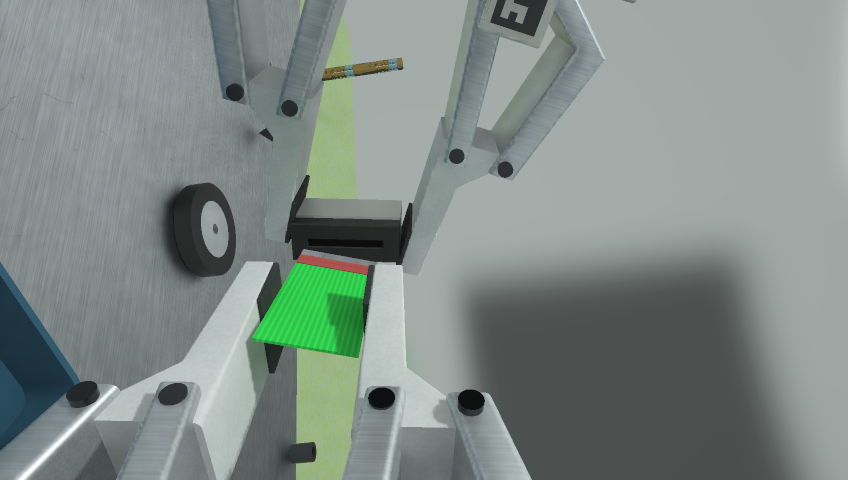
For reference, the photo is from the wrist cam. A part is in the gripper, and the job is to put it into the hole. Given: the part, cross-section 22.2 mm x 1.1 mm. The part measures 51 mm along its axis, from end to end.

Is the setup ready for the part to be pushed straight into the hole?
No. Swing the part's rear end 5.5° to the far side, pivoting on its tip. Roll it 9.6° counterclockwise, as seen from its rear end. Move the part 1 mm to the far side. Then guide it straight in.
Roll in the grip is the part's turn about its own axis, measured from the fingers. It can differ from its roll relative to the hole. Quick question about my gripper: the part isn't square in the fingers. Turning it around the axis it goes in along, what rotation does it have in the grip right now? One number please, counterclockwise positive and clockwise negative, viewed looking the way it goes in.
-9.6°
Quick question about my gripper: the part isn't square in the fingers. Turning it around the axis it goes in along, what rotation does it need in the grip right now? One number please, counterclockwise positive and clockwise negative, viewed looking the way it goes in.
9.6°
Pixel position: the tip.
(340, 257)
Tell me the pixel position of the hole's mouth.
(345, 243)
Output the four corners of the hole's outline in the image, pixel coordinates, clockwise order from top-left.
(307, 239), (382, 241), (382, 248), (308, 246)
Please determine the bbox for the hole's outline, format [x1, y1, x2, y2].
[307, 239, 382, 248]
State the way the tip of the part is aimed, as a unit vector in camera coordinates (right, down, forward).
[-0.01, -0.34, 0.94]
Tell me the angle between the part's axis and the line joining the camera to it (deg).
23.4
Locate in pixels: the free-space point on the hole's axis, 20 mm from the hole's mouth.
(335, 274)
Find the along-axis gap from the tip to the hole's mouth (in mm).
10
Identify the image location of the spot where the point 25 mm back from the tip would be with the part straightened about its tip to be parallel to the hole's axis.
(326, 302)
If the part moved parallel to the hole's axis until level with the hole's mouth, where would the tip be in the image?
(345, 242)
